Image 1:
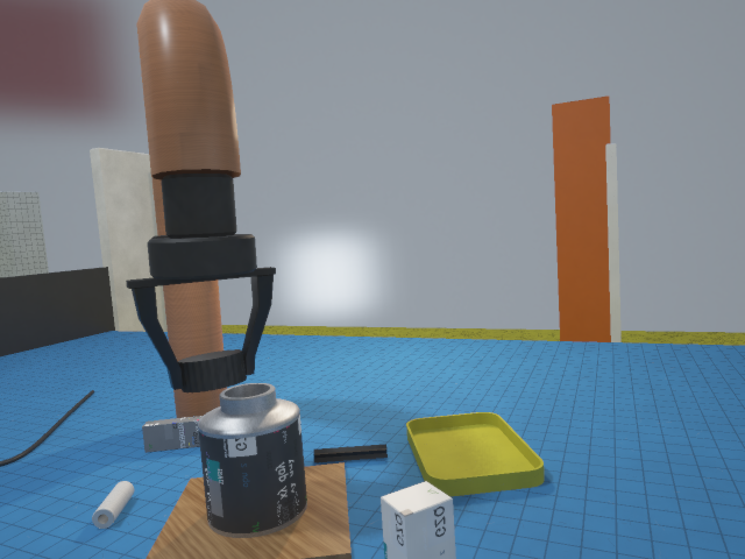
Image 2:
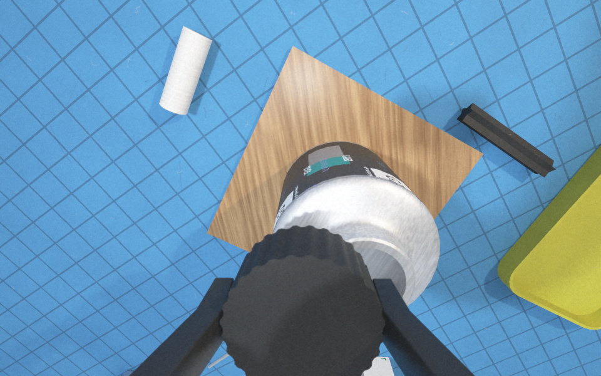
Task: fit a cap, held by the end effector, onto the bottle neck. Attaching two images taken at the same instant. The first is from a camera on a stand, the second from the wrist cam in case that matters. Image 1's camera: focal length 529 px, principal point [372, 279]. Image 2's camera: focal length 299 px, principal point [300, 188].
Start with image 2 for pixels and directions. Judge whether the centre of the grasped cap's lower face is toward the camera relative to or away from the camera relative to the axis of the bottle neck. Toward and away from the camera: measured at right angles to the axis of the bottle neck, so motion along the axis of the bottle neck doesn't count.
Toward
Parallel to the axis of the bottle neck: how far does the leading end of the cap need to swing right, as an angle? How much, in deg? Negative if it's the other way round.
0
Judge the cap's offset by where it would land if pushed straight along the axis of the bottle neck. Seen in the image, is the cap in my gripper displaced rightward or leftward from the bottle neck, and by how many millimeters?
Leftward, 24.0 mm
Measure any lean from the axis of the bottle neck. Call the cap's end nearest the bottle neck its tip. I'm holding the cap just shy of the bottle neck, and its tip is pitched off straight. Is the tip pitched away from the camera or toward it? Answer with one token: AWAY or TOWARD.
AWAY
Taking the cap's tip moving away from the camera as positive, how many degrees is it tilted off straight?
6°
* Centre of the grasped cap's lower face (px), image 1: [214, 384]
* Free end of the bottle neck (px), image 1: [247, 390]
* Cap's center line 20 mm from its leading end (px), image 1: [211, 361]
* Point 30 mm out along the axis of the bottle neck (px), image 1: [244, 356]
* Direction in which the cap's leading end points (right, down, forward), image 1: [0.14, 0.99, 0.01]
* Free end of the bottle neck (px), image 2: [361, 286]
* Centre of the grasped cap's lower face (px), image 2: [303, 287]
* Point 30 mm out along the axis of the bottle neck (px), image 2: [377, 343]
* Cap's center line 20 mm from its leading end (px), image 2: [302, 320]
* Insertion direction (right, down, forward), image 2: [0.02, -0.34, 0.94]
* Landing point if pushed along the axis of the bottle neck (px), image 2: [303, 272]
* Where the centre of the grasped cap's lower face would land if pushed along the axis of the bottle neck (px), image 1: [216, 395]
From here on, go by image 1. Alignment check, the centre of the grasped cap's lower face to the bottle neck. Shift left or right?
Right
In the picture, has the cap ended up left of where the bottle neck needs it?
Yes
